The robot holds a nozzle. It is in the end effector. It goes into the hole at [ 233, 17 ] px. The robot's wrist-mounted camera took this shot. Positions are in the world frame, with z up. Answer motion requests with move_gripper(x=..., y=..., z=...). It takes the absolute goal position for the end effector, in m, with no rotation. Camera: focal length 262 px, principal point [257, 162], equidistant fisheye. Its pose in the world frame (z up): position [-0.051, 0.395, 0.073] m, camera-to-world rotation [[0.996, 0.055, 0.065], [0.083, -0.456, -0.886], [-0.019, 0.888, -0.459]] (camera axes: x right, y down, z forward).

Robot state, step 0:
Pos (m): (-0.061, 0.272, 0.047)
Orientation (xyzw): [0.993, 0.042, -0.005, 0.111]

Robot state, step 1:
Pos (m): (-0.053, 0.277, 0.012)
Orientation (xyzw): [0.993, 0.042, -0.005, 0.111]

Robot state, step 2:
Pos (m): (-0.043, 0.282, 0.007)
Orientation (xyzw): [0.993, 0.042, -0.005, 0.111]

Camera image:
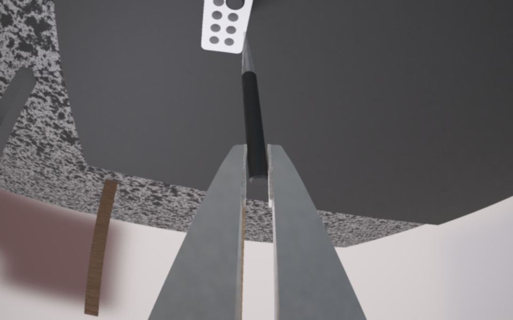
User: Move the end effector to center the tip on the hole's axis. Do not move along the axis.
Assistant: move_gripper(x=-0.054, y=0.285, z=0.007)
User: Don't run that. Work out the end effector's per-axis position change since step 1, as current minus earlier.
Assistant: (0.010, 0.005, -0.005)
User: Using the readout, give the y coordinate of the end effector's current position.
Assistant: 0.282
